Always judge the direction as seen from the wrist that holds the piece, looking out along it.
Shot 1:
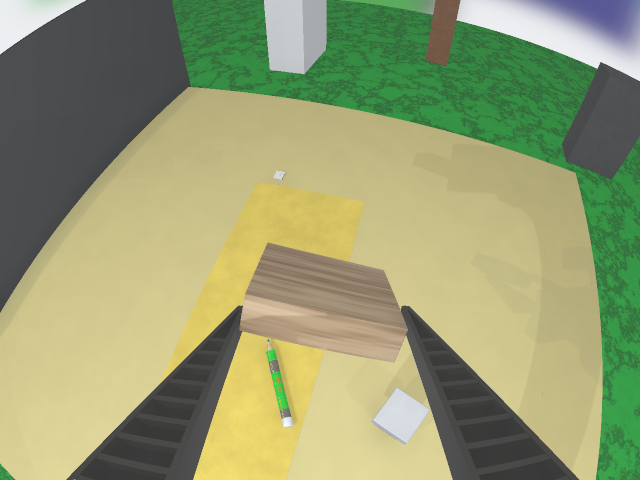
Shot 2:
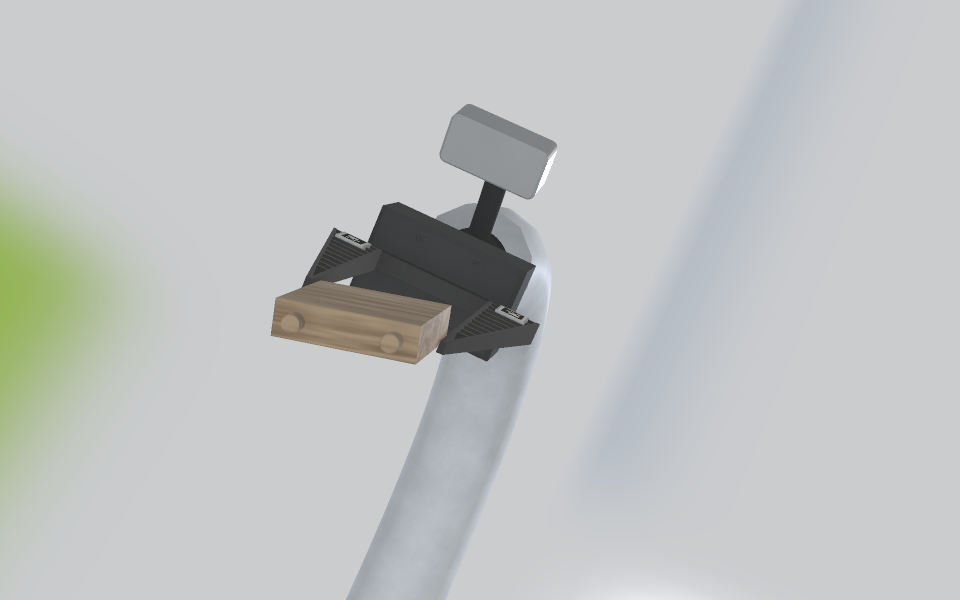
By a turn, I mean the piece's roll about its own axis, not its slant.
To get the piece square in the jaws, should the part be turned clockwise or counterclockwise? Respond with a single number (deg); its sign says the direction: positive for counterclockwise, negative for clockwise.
15

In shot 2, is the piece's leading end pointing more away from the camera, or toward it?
toward
